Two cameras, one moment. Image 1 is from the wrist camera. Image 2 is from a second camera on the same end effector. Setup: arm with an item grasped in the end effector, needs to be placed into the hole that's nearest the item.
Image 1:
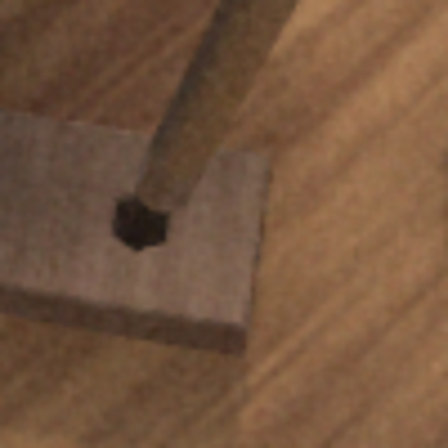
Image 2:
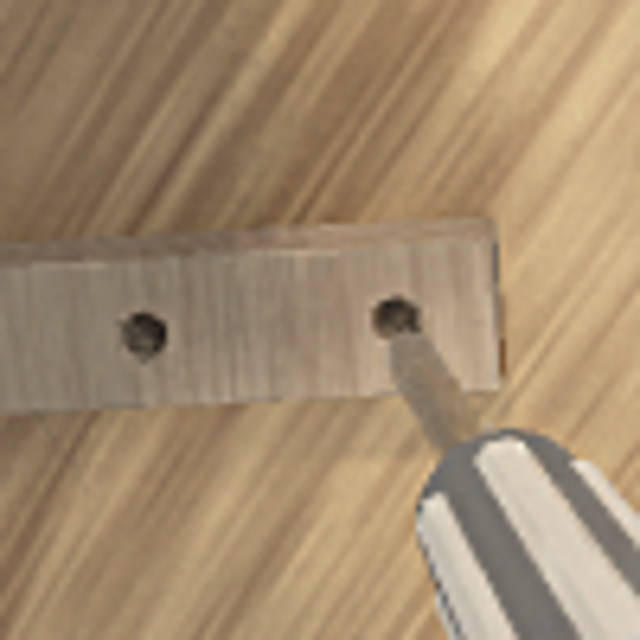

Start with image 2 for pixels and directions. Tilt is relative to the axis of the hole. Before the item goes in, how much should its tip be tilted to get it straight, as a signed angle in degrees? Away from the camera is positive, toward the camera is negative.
-12°
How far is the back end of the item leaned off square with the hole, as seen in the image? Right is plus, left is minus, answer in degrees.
9°
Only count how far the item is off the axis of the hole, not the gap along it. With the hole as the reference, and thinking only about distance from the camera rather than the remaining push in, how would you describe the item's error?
Closer to the camera than the target
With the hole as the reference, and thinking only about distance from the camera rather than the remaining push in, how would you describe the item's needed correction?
Further from the camera
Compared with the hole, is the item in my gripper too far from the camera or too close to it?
It's too close to the camera.
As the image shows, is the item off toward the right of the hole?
Yes
